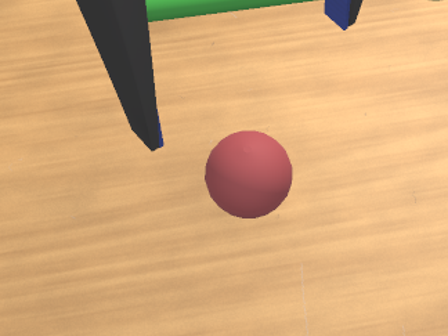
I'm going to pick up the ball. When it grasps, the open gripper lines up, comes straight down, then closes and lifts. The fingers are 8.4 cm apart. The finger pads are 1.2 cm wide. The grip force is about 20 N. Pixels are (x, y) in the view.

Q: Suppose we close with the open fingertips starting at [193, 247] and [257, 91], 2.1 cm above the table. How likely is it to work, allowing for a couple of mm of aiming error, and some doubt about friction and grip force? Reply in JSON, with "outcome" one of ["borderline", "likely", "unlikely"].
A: {"outcome": "likely"}
